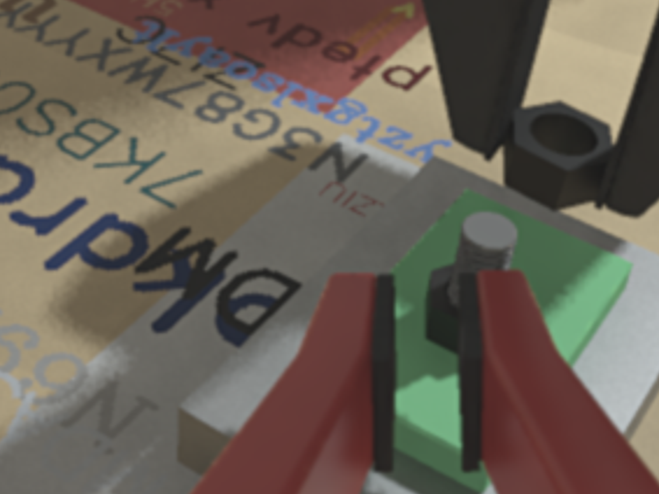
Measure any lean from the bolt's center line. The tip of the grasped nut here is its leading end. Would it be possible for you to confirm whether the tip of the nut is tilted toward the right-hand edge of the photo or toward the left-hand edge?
It is tilted toward the left-hand edge.
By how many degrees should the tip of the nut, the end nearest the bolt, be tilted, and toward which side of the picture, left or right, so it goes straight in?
3° to the right
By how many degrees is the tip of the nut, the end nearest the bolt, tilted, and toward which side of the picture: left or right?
3° to the left
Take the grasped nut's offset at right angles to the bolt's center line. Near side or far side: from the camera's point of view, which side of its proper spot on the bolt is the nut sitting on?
Near side
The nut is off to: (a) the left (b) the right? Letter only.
b
